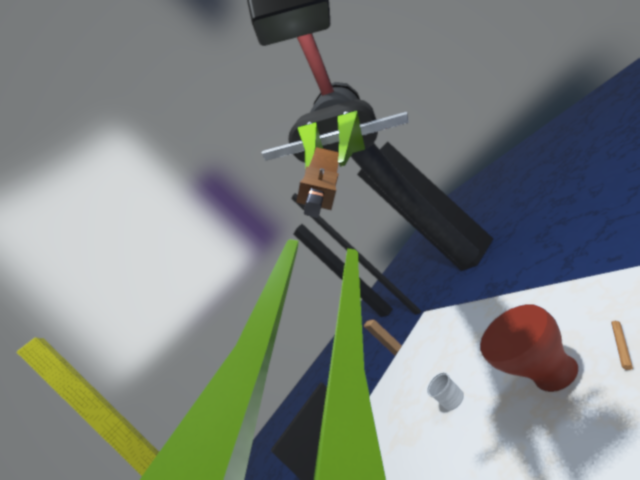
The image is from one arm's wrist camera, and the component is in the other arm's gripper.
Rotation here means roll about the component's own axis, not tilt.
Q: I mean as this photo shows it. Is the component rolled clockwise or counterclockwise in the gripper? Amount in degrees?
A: 27° clockwise
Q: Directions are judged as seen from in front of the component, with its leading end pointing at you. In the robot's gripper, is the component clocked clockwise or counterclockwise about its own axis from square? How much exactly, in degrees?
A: 27° clockwise
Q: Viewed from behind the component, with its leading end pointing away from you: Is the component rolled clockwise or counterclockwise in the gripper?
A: counterclockwise
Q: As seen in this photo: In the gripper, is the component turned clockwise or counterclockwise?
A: clockwise
